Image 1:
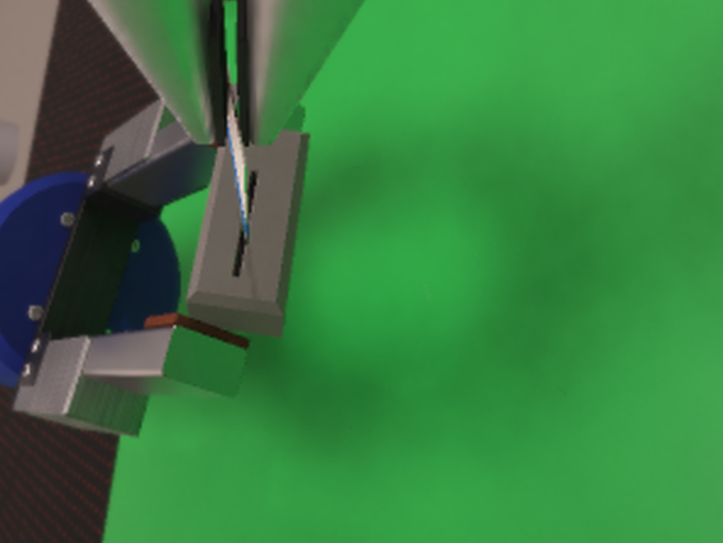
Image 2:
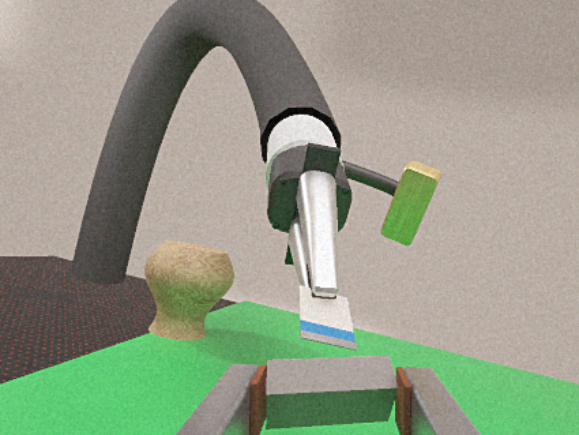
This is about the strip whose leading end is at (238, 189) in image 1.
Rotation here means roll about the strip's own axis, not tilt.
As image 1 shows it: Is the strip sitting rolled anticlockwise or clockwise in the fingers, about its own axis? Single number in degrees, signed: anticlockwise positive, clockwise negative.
11

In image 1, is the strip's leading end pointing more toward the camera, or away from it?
Away

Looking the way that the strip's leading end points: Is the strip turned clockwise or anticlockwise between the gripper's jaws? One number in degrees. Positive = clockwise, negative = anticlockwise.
-11
